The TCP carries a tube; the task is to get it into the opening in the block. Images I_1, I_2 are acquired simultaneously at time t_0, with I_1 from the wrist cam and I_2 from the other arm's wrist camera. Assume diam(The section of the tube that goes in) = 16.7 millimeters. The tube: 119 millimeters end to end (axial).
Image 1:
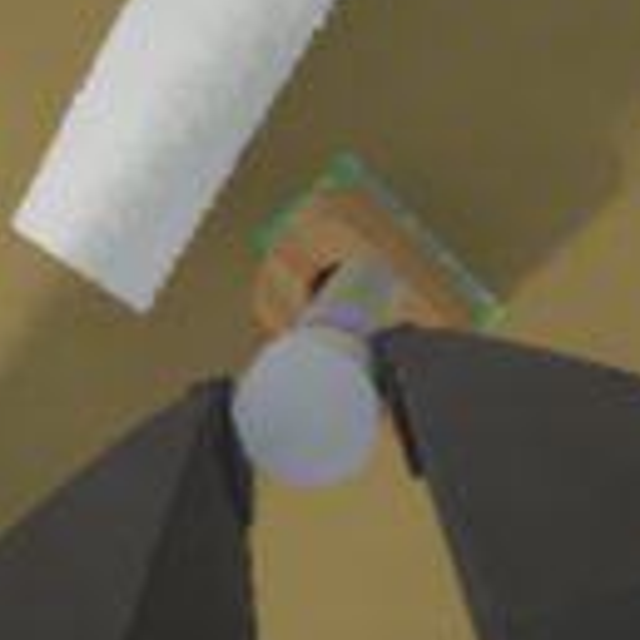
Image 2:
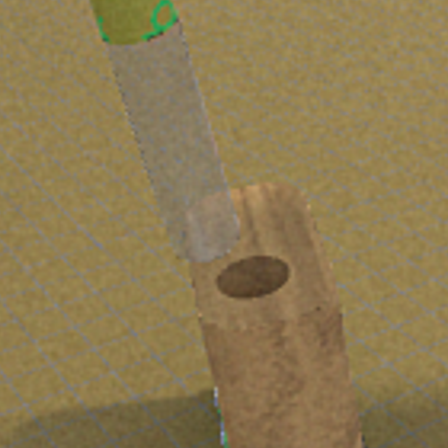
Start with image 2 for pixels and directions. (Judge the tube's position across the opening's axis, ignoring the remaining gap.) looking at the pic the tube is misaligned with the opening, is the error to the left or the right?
to the left

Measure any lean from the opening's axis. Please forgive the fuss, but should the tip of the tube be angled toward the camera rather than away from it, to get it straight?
Yes

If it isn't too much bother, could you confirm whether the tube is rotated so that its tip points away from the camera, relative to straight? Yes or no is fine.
Yes

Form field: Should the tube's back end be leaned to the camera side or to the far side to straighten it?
The back end should be leaned 6° to the far side.

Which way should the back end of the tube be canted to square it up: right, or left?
It should be canted right.
